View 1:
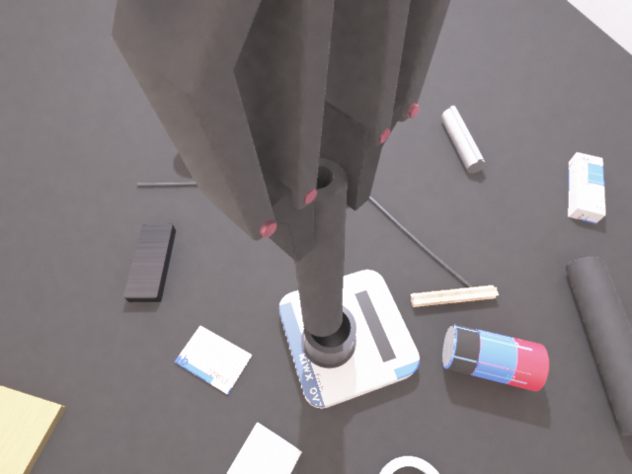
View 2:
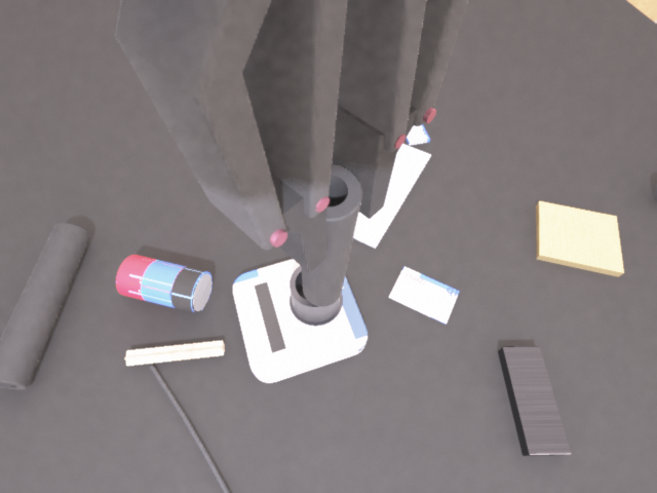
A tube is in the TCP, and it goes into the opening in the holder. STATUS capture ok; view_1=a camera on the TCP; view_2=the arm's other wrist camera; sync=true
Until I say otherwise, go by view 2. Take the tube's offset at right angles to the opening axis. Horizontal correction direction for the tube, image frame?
left
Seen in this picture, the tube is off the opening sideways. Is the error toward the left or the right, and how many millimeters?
Toward the right, 4.1 mm
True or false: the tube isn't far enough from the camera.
True
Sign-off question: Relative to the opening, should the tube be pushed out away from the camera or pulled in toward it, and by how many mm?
Out away from the camera, 4.3 mm
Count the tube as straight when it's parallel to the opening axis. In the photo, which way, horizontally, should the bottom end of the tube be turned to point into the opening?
Right
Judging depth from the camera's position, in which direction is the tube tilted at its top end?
Toward the camera's position
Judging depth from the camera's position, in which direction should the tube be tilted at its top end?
Away from the camera's position
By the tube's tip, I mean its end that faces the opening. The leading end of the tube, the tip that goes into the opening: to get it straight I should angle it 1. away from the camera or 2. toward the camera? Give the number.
2
